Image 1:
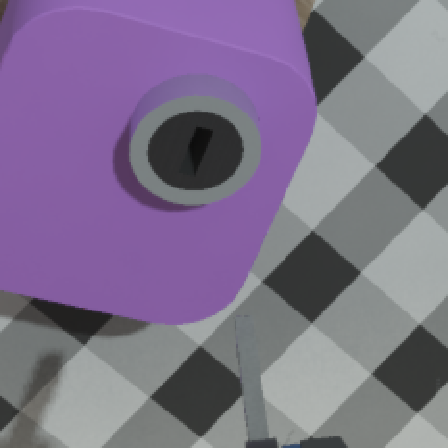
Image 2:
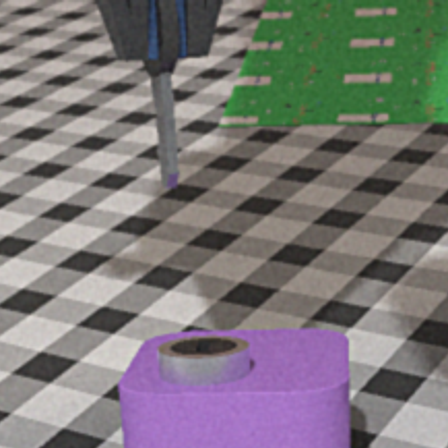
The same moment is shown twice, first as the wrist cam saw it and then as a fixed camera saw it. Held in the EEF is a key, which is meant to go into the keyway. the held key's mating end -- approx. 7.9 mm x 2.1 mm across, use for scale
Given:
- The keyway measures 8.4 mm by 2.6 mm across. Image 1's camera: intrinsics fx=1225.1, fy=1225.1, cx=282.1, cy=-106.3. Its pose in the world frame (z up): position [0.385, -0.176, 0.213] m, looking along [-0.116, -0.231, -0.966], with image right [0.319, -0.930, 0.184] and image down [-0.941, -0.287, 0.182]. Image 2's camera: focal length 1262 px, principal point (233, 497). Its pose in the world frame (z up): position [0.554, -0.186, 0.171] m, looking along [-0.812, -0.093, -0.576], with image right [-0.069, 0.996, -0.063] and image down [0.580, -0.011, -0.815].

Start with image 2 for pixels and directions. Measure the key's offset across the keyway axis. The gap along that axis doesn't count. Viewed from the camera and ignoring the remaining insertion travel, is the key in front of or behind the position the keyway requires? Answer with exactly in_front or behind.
behind
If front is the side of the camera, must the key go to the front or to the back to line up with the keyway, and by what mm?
To the front, 1.1 mm.
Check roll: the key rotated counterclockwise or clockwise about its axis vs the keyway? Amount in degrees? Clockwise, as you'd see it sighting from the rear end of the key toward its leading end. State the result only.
24 degrees counterclockwise
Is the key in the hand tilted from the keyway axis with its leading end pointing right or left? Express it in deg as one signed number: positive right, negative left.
1
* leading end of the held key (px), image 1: (243, 323)
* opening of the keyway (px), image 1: (195, 151)
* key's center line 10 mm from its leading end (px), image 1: (251, 387)
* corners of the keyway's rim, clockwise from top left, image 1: (196, 125), (214, 130), (194, 176), (177, 172)
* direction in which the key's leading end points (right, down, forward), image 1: [-0.12, -0.41, 0.90]
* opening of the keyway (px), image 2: (203, 346)
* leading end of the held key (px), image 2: (169, 187)
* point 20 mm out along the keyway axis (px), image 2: (198, 248)
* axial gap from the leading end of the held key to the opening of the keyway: 32.1 mm
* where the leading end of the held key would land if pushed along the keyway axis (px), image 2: (179, 346)
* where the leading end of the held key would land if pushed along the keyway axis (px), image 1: (227, 162)
